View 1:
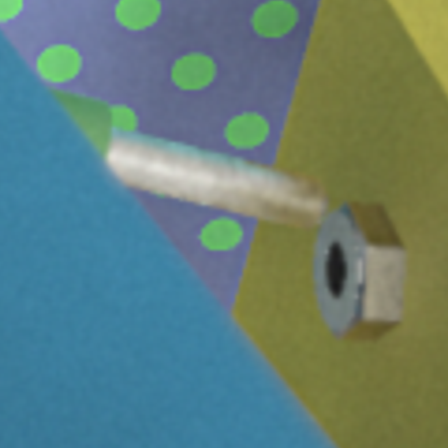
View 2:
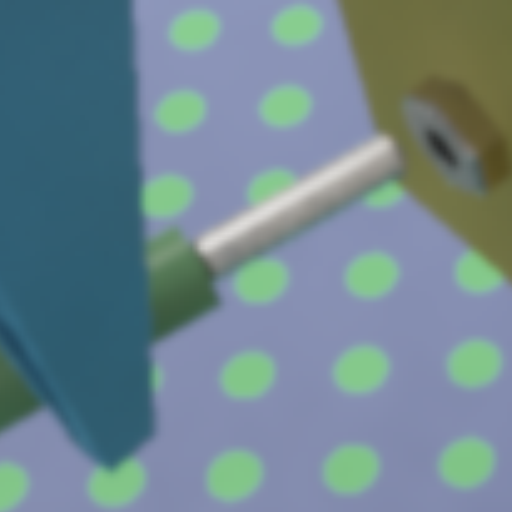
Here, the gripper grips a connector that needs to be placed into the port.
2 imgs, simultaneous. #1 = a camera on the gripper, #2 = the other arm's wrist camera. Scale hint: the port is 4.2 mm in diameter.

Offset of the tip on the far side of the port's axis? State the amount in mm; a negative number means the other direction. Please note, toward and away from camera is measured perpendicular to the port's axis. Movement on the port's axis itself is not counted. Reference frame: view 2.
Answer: 4.3
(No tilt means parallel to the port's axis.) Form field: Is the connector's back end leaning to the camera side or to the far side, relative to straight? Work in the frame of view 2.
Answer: The back end leans 7° to the far side.
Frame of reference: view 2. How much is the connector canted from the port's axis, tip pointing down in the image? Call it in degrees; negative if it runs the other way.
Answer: 8
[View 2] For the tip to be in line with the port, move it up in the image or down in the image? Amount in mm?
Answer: 1.9 mm down
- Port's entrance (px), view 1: [336, 270]
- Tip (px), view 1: [318, 205]
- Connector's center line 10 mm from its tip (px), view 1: [193, 174]
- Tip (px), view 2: [399, 151]
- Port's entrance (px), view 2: [441, 147]
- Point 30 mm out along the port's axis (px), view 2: [131, 386]
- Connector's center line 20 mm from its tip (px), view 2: [175, 278]
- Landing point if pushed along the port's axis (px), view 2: [415, 139]
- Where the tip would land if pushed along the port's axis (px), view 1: [339, 206]
